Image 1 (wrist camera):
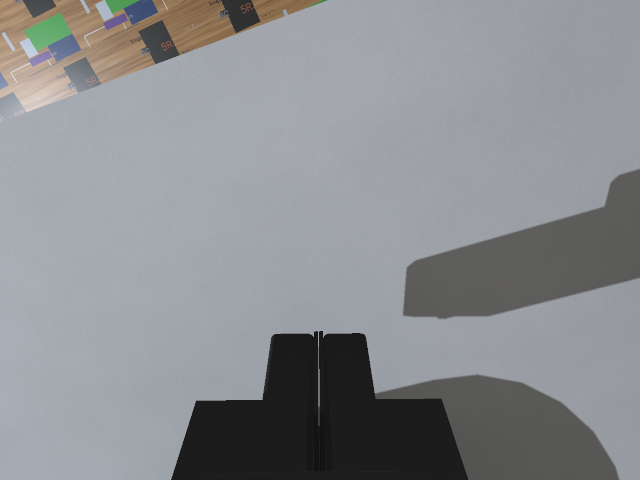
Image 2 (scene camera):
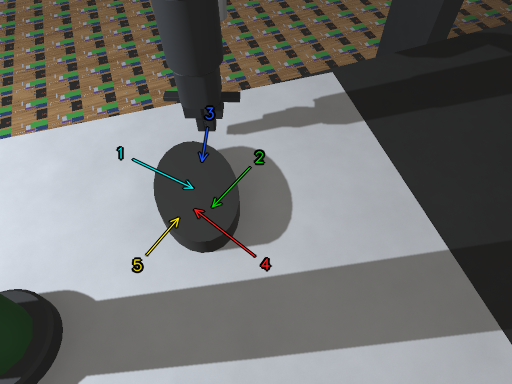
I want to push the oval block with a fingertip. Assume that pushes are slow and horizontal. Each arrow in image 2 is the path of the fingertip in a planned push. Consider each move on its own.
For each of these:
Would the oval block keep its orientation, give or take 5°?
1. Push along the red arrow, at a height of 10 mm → No.
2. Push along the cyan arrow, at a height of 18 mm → Yes.
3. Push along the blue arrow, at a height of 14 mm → Yes.
